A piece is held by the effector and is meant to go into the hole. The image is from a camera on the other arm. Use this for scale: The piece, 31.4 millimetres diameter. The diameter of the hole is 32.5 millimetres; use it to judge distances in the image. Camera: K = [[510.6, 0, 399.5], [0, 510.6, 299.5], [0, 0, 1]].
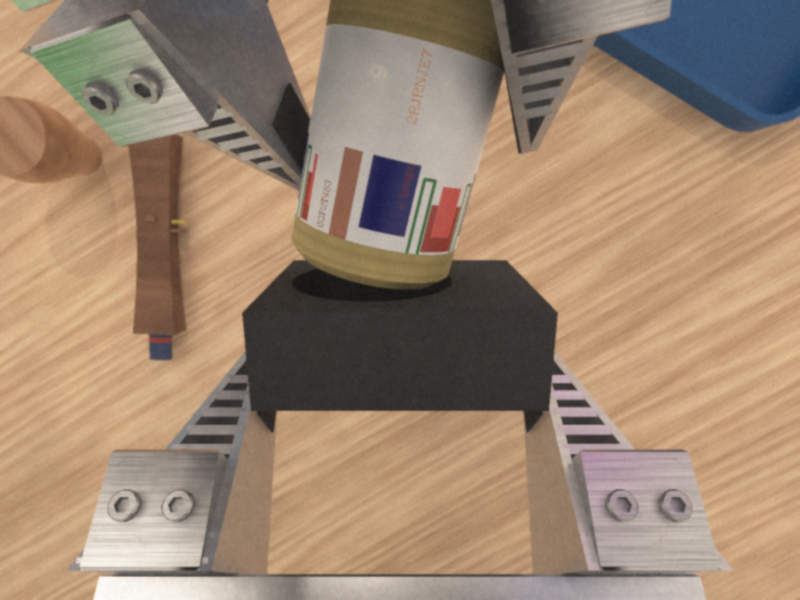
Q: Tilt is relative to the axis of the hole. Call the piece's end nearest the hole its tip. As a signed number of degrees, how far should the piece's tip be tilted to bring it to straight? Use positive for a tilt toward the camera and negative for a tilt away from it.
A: +5°
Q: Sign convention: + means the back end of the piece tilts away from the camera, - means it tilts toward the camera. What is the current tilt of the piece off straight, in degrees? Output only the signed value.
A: -5
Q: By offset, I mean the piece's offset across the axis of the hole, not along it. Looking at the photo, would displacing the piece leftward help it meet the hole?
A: No
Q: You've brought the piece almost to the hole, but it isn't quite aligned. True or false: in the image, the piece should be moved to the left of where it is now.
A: False
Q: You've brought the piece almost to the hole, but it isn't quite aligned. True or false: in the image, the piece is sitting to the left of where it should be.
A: True
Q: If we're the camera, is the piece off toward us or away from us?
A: toward us
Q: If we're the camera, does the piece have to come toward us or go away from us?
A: away from us
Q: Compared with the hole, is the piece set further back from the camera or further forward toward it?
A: Further forward
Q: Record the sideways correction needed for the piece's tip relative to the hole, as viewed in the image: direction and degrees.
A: Right, 13°
